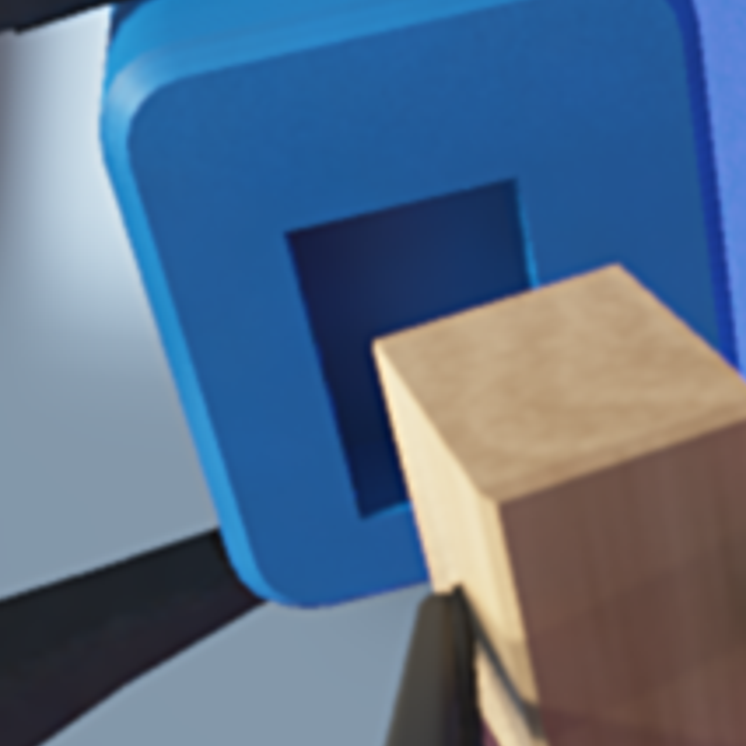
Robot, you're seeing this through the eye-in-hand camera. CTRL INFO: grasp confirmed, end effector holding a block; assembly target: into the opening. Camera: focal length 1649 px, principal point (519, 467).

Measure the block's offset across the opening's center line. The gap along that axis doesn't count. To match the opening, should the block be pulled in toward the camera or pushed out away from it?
Pushed out
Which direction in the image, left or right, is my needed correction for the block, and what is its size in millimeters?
Left, 4.5 mm
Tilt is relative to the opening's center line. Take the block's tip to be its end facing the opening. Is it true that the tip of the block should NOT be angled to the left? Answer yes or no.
yes
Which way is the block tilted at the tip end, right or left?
Left
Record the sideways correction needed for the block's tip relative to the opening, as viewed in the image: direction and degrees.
Right, 9°
